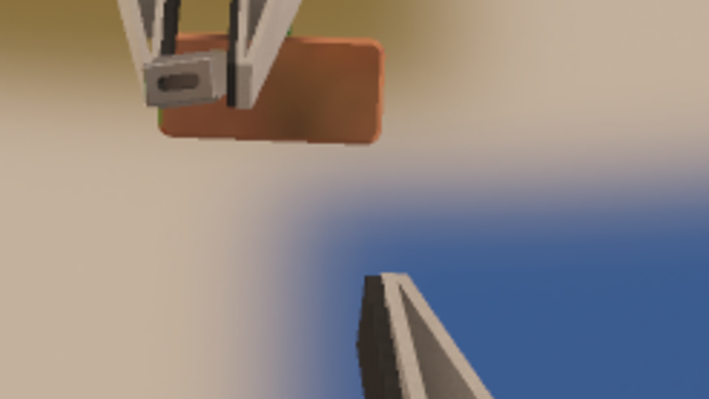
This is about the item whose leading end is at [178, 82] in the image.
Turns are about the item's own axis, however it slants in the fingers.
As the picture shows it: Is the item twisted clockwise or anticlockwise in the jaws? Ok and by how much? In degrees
7 degrees anticlockwise

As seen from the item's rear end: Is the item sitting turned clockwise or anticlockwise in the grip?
clockwise
